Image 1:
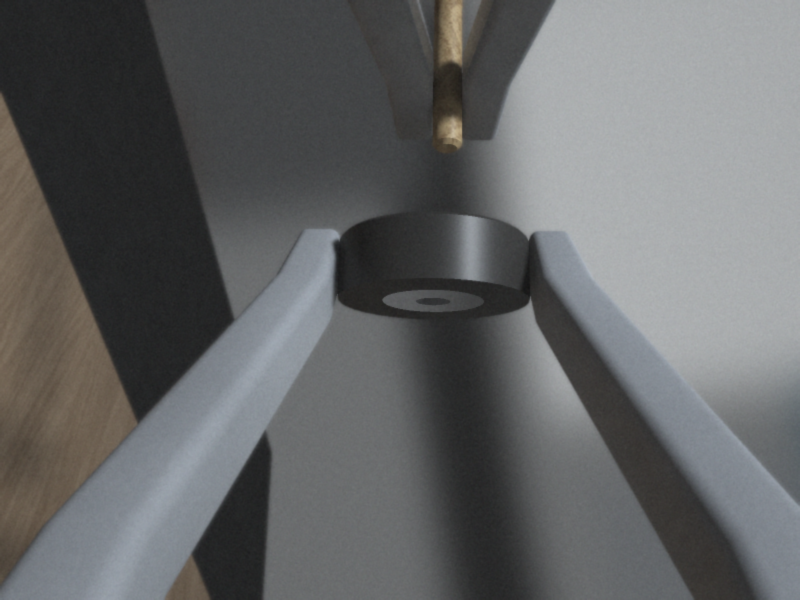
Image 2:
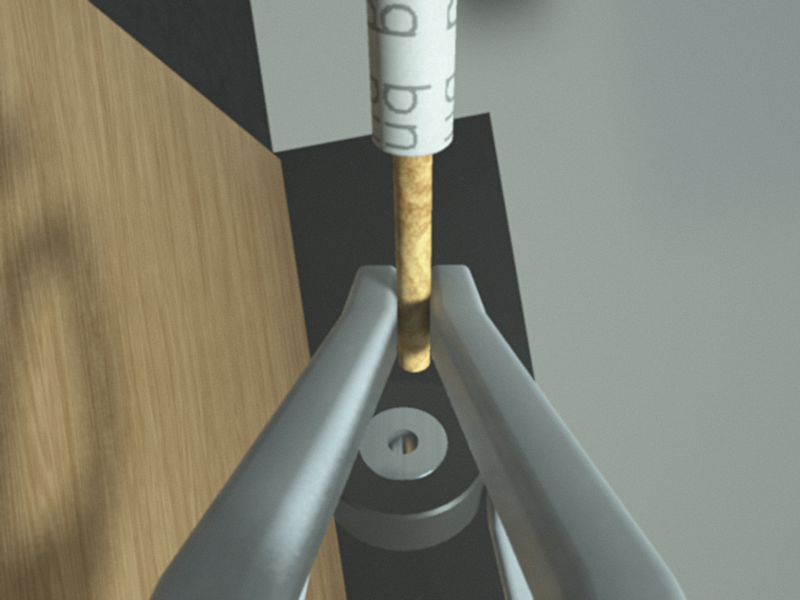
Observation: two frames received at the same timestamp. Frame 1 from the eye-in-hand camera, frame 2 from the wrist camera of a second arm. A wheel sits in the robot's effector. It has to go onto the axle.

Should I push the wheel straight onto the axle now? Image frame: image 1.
Not yet. Swing the wheel's tail end 2.1° closer to the camera, pivoting on its leading end. Move the wheel 2.8 mm right and 2.3 mm farther from the camera. Then slide it straight on.
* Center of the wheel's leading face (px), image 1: (433, 241)
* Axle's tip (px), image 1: (447, 148)
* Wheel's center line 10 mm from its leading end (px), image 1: (433, 285)
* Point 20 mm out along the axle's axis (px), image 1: (446, 229)
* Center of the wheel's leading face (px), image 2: (403, 441)
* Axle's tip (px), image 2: (414, 364)
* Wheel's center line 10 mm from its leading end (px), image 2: (403, 466)
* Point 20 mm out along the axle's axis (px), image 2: (414, 423)
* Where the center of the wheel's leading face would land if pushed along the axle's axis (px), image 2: (401, 371)
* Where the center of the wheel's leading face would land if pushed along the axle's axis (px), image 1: (435, 144)

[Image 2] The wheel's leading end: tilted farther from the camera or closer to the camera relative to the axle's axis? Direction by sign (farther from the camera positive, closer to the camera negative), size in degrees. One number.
-2.1

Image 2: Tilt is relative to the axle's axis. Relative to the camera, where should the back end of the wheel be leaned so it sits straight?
Toward the camera

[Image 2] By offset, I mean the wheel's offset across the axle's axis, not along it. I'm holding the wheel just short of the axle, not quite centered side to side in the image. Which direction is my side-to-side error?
Leftward.
